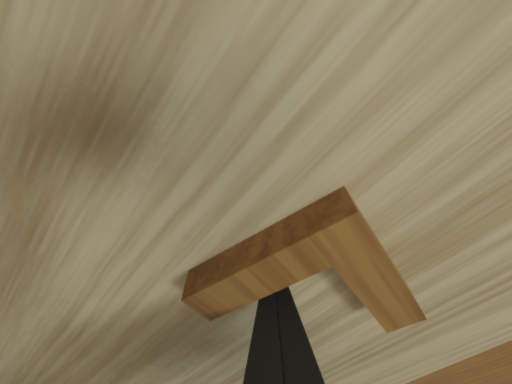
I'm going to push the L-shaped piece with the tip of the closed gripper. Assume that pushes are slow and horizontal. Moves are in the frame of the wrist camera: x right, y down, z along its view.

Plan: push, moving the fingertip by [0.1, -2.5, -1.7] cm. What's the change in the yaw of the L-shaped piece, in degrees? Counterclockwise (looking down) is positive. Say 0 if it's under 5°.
-27
